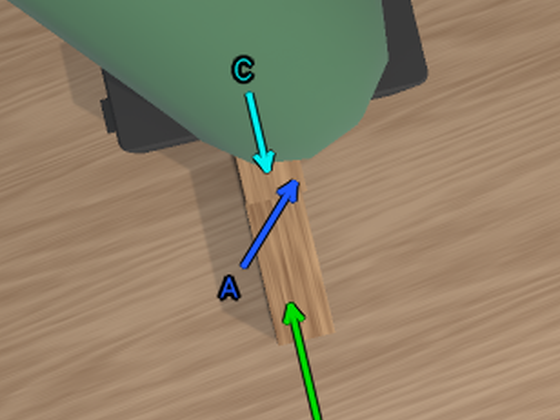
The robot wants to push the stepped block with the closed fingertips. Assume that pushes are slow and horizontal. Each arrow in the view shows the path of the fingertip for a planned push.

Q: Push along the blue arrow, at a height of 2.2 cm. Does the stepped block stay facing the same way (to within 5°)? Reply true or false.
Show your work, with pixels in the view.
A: The push goes from [244, 265] to [294, 183].
In the view, it goes mostly up.
The center of mass is at [276, 210].
The push's line passes through the center of mass.
Pushing up, through the center of mass, slides it with almost no turn.
Answer: true
